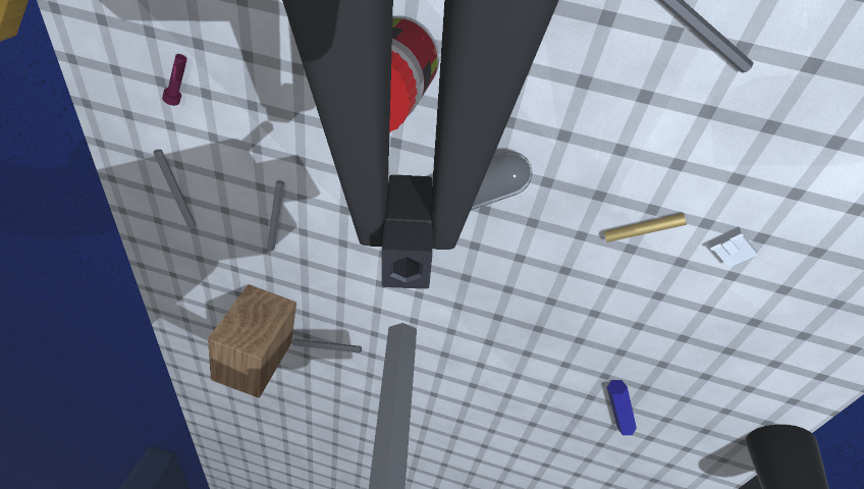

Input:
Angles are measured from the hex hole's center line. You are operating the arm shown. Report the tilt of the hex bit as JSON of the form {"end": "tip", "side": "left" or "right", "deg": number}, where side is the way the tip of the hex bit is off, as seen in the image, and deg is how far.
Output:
{"end": "tip", "side": "right", "deg": 2}

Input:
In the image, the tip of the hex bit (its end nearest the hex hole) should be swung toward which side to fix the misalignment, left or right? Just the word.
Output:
left

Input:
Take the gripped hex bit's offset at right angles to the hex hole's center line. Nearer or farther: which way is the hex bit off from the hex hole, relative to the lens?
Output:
Farther

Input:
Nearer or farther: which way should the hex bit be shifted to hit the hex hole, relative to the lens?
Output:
Nearer

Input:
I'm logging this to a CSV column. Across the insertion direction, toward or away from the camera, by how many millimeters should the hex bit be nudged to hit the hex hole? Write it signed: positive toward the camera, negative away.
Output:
3

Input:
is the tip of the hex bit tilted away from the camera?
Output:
no
